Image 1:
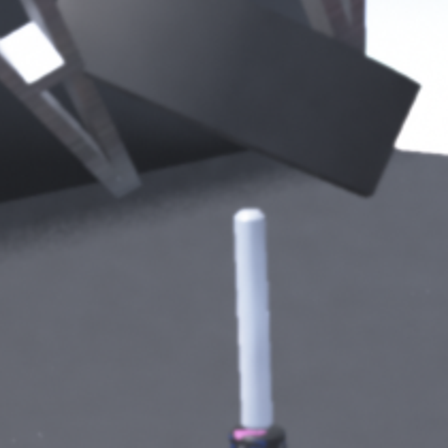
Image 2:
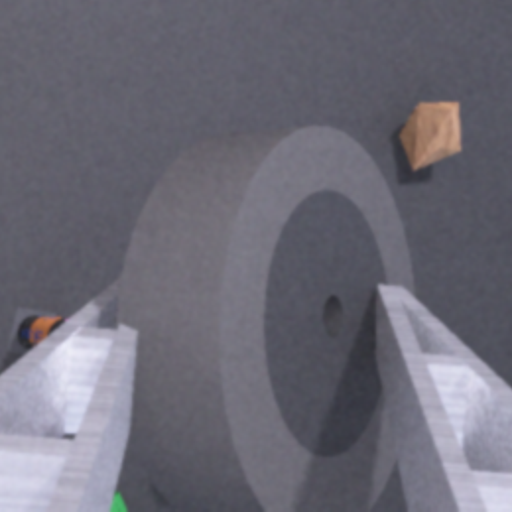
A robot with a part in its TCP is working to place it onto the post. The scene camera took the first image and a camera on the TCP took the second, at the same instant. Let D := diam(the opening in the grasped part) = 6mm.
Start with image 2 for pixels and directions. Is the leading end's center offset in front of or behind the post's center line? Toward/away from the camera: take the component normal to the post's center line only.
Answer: in front
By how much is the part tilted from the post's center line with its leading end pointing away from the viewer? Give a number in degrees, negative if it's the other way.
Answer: -27
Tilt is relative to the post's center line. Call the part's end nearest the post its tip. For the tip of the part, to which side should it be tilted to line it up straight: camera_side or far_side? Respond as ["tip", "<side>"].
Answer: ["tip", "far_side"]
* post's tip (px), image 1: (249, 211)
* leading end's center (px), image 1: (201, 125)
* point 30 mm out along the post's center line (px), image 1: (242, 20)
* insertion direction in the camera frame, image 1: [0.07, 0.97, 0.22]
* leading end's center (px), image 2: (233, 312)
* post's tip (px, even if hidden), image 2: (226, 354)
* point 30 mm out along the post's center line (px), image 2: (311, 364)
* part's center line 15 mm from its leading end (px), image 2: (309, 315)
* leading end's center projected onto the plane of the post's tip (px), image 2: (201, 311)
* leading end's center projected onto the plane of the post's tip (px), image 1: (204, 207)
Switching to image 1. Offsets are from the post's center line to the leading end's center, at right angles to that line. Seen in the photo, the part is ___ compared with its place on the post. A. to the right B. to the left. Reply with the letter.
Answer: B
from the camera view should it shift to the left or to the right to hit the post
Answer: to the right
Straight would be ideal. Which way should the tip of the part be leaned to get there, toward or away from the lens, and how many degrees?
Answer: Away from the lens, 7°
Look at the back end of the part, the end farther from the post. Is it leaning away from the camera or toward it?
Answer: Away
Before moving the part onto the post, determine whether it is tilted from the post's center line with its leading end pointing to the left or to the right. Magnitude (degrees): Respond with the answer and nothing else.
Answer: left, 27 deg
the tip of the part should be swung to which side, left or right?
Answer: right
